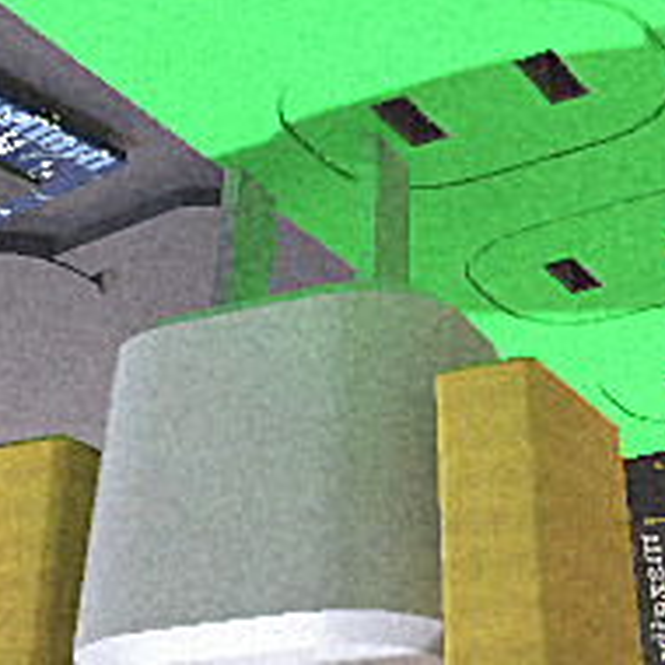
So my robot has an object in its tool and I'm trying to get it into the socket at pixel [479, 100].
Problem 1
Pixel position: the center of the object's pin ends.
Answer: [317, 164]

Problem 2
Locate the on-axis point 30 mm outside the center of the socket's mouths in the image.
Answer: [525, 483]

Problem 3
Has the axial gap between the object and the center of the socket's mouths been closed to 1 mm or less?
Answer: yes

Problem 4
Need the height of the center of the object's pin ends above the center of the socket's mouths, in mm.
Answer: 0.8 mm

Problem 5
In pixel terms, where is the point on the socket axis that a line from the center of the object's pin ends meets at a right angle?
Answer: [480, 108]

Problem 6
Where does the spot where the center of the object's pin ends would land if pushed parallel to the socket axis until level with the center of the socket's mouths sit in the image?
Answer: [317, 156]

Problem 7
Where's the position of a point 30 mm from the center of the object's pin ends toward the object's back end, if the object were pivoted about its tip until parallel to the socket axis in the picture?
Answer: [333, 542]

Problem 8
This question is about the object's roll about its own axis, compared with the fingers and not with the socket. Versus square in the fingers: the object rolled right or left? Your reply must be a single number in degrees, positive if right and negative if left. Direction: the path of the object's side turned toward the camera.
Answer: 0

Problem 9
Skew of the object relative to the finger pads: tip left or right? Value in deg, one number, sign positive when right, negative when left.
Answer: 0

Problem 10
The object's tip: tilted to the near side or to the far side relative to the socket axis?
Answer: far side

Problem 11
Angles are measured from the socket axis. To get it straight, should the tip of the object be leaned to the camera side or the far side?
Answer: Lean it 2° to the camera side.

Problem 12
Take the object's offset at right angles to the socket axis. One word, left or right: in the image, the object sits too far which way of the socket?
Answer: left

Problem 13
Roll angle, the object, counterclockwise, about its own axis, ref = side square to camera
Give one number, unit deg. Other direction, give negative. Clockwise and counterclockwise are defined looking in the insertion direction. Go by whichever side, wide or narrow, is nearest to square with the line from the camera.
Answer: 29

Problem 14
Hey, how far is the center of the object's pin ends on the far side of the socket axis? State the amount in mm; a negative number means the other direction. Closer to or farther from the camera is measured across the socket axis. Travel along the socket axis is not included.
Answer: 7.2

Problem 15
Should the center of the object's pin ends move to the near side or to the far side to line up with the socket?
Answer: near side

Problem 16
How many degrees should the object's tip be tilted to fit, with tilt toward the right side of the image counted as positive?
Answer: -5°

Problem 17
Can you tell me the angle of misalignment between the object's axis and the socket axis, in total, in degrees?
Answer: 5°

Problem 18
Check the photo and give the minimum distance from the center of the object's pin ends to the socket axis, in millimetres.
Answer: 15.5 mm
